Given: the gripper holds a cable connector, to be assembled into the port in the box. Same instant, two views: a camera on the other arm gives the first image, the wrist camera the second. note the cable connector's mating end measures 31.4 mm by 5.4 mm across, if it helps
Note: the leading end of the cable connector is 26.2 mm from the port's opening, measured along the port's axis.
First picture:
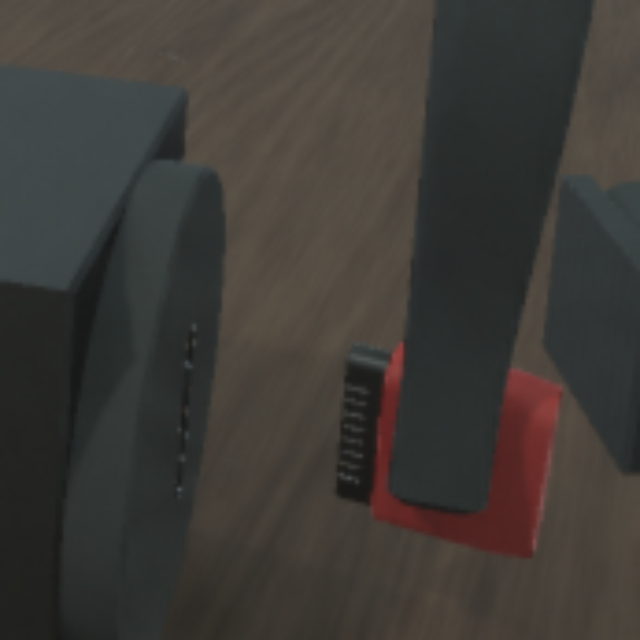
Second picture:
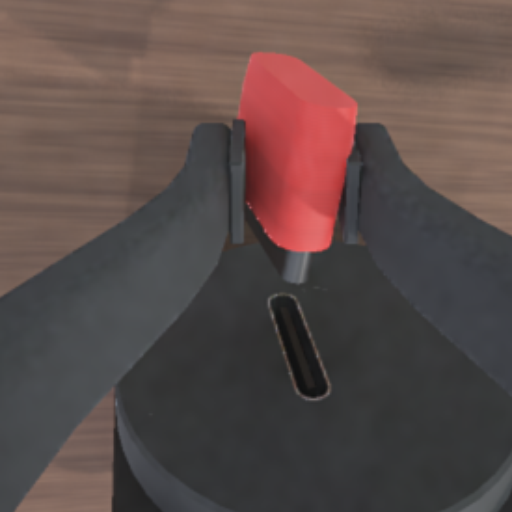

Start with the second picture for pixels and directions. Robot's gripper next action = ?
Tilt the cable connector's rear end 10 degrees left and 2 degrees towards the camera, pivoting on its leading end. Twist it 9 degrees clockwise, as seen from its rear end. Move the cable connector 6.0 mm right and 1.9 mm away from the camera. Then guide it straight in.

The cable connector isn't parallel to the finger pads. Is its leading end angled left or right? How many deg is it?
Left, 10 degrees

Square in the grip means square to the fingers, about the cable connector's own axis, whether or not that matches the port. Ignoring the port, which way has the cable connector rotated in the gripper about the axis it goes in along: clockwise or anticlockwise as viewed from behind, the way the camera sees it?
anticlockwise

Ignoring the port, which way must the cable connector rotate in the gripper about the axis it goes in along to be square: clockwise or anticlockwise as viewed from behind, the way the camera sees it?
clockwise

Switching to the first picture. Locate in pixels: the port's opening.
(184, 416)

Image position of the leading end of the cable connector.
(344, 421)

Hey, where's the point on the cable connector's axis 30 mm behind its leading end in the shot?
(526, 469)

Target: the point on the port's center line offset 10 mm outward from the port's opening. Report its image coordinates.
(243, 426)

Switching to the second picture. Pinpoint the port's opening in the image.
(296, 340)

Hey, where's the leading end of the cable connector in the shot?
(268, 237)

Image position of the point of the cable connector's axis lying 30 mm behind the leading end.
(296, 93)

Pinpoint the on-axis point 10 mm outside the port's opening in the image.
(297, 301)

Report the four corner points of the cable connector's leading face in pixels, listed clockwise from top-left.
(232, 200), (255, 200), (312, 282), (284, 284)

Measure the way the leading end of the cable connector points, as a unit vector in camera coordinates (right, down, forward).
[-0.17, 0.94, 0.29]

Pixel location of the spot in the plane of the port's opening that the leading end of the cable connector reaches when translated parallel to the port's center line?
(267, 346)

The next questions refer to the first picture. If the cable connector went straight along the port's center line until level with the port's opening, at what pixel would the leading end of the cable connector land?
(191, 394)
